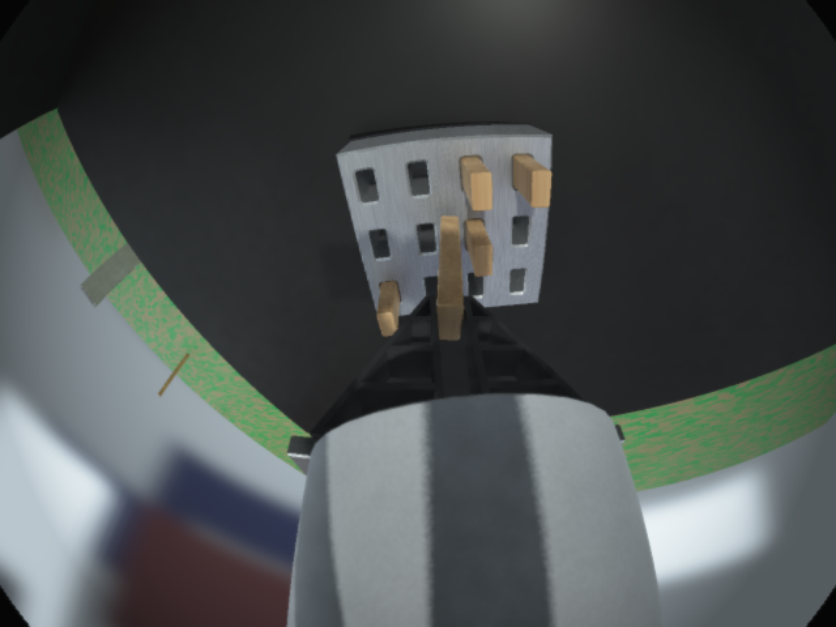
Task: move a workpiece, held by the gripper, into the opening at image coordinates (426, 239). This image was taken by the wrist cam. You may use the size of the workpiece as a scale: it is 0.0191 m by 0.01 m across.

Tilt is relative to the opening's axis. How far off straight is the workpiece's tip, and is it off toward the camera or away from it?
2°, toward the camera
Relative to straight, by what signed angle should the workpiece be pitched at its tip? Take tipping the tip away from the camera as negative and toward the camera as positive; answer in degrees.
-2°
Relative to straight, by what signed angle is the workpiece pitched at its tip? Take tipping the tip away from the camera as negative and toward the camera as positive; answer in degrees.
+2°
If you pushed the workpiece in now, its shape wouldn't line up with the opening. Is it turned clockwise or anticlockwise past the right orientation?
It's turned clockwise past it.
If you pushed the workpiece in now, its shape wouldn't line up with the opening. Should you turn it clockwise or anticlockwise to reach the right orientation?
Turn it anticlockwise.
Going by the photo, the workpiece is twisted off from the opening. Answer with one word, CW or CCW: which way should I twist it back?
CCW
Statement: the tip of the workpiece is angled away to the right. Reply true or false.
true
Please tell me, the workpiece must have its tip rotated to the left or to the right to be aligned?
To the left.
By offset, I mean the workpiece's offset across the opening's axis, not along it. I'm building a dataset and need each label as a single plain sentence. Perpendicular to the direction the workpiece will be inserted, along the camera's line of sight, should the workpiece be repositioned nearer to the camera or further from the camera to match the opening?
It should be repositioned further from the camera.
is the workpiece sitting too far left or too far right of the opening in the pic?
too far right
